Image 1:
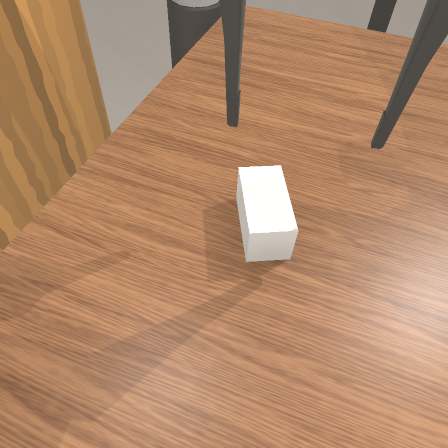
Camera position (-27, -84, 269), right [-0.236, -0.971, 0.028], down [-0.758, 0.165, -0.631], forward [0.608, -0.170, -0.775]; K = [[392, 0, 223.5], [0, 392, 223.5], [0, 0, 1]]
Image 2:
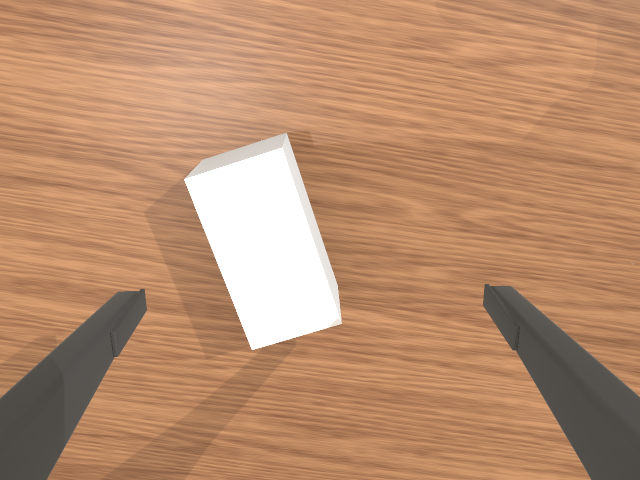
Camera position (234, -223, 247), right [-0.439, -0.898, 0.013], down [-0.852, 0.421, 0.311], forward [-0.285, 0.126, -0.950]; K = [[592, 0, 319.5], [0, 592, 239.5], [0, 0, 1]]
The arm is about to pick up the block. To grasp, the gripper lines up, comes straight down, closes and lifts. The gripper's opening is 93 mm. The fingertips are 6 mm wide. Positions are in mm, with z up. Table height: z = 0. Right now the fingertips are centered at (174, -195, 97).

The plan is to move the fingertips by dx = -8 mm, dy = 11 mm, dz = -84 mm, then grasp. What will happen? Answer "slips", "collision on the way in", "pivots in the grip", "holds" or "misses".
holds

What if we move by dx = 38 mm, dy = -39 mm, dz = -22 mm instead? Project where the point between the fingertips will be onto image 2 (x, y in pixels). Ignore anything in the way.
(377, 98)

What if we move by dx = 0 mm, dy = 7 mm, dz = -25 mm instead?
(294, 274)

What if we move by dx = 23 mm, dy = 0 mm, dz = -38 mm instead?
(284, 191)
